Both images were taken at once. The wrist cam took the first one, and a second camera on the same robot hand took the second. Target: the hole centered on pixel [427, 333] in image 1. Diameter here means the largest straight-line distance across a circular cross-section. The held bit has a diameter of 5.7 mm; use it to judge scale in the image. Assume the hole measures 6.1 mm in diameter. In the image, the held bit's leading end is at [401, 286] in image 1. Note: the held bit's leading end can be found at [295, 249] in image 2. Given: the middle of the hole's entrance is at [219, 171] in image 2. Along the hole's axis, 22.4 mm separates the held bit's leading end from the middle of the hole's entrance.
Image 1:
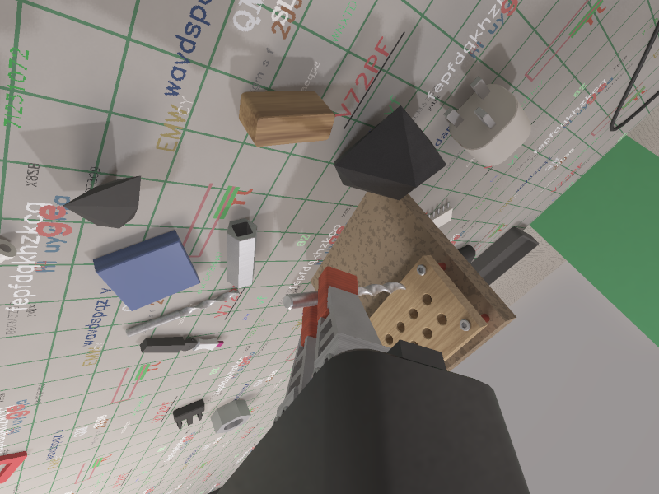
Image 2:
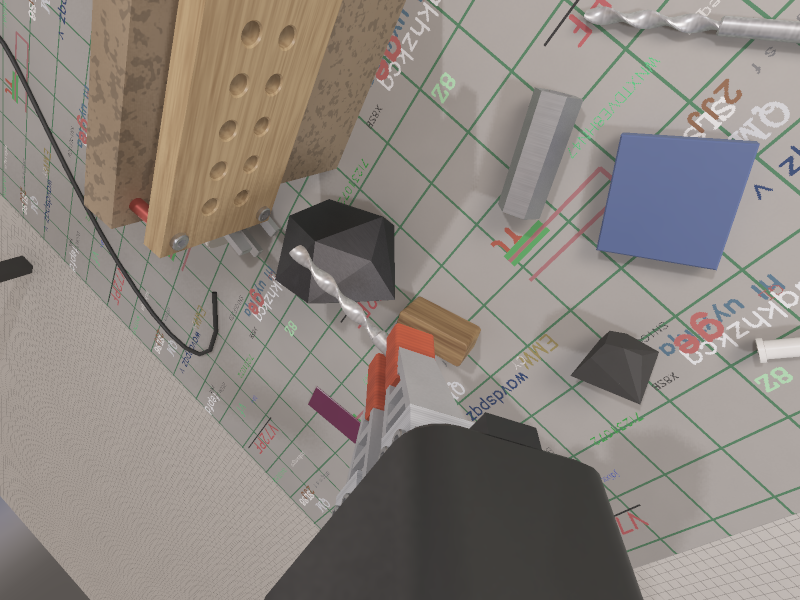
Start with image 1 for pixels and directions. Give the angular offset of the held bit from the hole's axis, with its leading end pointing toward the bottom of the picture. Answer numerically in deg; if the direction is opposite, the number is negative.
1
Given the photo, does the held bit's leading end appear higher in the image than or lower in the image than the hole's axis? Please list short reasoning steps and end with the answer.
Leading end at [401, 286], hole at [427, 333]
Gap along the axis ≈ 22.4 mm
Pushed straight in, it lands at [427, 281]
Its miss has a component of 50.1 px toward the top of the picture
Scale that way ≈ 1.83 px/mm
Offset = 50.1 / 1.83 = 27.4 mm
Answer: Higher
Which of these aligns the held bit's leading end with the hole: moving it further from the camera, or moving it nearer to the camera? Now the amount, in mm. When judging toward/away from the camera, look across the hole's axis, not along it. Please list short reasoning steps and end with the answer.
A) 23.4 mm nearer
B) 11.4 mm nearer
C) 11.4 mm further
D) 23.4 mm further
Image 1: leading end at [401, 286], hole at [427, 333]
Image 2: leading end at [295, 249], hole at [219, 171]
Let g be the gap along the axis, d the offset away from image 1's camera, and s the offset downward in image 1
s ≈ -27.3 mm
In image 1 it looks 3.5 mm out along the axis: 0.63 g + 0.77 d + 0.07 s = 3.5
In image 2 it looks 35.0 mm out along the axis: 0.82 g - 0.13 d - 0.55 s = 35.0
Solving: g = 22.6 mm, d = -11.4 mm
Answer: C
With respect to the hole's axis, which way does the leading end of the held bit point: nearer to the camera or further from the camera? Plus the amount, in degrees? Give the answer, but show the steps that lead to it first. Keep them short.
If it were straight, the held bit would be seen about 41° from end-on
It's seen about 34° from end-on
Its tail end leans 41 - 34 = 7° nearer to the camera, so its leading end points further from the camera
Answer: 7 deg further
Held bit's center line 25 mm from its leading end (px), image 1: [372, 290]
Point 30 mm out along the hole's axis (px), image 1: [391, 345]
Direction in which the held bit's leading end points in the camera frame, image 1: [0.69, 0.00, 0.72]
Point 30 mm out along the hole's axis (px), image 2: [291, 230]
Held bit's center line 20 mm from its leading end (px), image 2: [332, 289]
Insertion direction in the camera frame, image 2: [-0.77, -0.62, 0.16]
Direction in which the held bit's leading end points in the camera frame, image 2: [-0.69, -0.71, 0.12]
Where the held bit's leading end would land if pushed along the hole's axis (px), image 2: [250, 212]
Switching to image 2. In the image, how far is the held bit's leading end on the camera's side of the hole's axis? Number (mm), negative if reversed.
-29.2
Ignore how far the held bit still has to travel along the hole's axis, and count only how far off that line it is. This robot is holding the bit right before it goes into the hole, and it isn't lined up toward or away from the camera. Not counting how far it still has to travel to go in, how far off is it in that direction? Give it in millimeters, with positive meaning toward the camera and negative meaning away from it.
-29.2 mm
